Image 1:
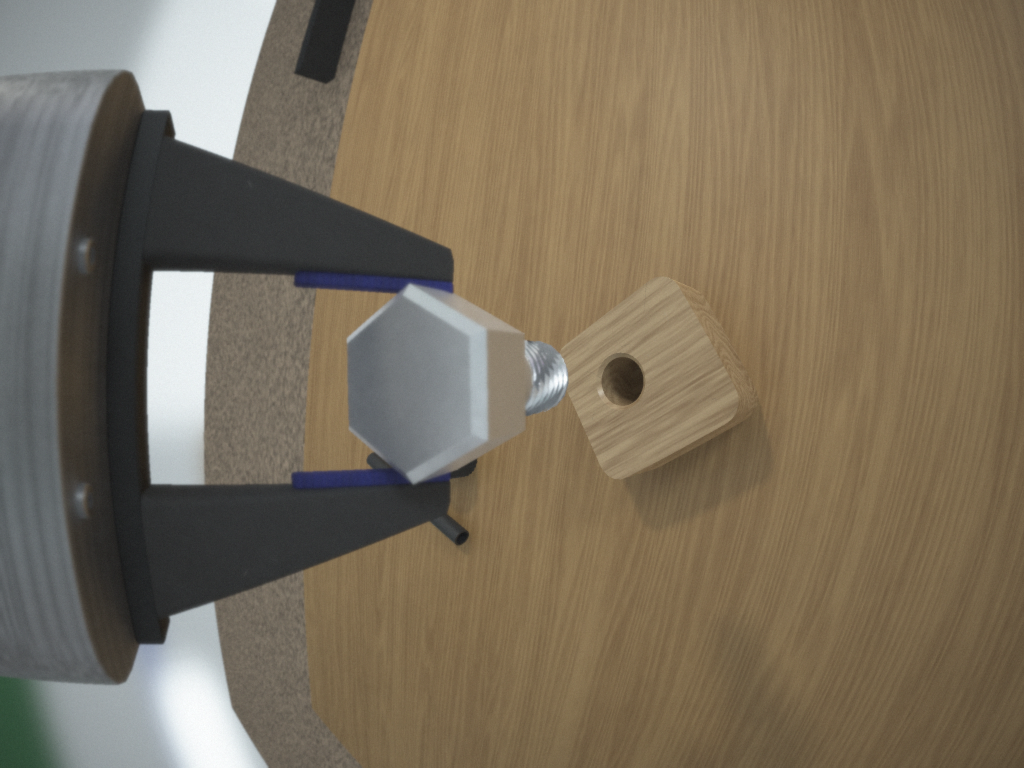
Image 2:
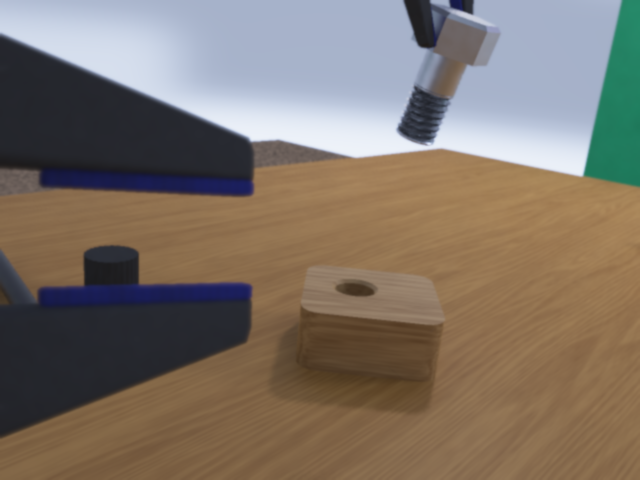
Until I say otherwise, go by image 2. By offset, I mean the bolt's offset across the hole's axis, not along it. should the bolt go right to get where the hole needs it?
no
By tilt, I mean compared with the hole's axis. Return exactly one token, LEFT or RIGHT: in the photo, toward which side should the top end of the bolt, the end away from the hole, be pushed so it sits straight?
LEFT
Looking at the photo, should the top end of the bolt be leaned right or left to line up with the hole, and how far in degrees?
Left, 14°
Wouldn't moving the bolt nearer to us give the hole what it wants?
No
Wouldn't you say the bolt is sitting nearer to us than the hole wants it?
Yes
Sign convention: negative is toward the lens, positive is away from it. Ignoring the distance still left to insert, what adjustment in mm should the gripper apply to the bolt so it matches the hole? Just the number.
9
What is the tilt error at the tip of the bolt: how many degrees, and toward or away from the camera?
9° away from the camera
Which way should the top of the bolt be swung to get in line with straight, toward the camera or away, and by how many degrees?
Away from the camera, 9°
